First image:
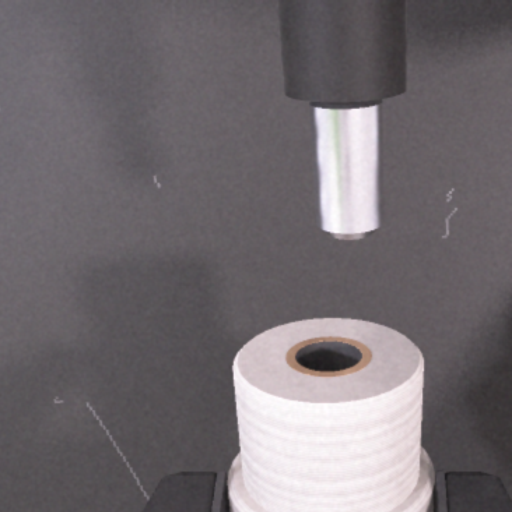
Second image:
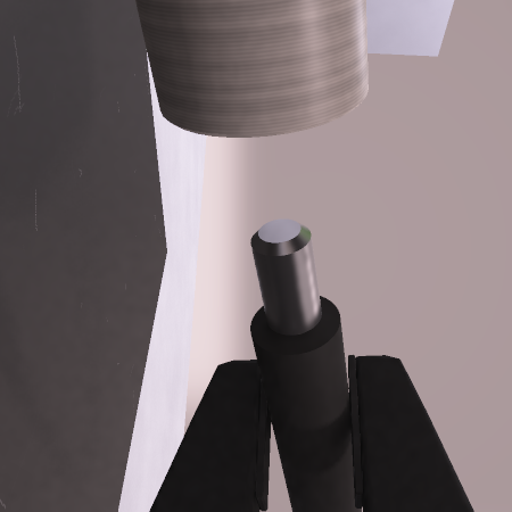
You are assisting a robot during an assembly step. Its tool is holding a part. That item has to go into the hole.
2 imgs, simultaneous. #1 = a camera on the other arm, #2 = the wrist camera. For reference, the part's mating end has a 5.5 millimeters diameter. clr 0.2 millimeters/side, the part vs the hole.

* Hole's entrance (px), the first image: x=328, y=356
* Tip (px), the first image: x=350, y=231
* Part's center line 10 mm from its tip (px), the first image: x=345, y=104
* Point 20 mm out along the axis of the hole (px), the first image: x=323, y=123
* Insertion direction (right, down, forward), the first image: [0.00, 0.89, 0.45]
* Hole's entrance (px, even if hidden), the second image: x=265, y=98
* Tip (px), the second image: x=279, y=230
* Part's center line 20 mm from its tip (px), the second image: x=305, y=383
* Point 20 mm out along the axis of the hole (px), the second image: x=289, y=292
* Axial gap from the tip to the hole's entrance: 11 mm
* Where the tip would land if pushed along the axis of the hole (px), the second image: x=264, y=107
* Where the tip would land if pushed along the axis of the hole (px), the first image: x=351, y=355
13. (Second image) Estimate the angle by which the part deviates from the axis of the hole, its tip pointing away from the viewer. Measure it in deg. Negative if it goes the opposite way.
-1.5
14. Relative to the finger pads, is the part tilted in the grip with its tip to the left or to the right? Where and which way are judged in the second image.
Left
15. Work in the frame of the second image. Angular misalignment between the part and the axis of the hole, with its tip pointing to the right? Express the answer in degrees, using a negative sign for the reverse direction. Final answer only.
-2.2
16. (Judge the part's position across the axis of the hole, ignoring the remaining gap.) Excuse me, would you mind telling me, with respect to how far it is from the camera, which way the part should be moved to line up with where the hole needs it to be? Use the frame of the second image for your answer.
Farther from the camera
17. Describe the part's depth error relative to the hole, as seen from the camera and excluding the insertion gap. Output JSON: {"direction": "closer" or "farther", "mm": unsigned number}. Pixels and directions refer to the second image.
{"direction": "closer", "mm": 2}
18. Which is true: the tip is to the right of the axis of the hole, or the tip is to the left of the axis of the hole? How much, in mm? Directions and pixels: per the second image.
0 mm
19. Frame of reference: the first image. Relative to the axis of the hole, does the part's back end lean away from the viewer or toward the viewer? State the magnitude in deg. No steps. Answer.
2.1 deg toward
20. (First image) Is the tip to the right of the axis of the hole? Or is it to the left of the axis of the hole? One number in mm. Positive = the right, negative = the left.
+2
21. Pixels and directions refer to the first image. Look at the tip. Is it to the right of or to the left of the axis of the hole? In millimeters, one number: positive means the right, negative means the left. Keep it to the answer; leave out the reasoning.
+2
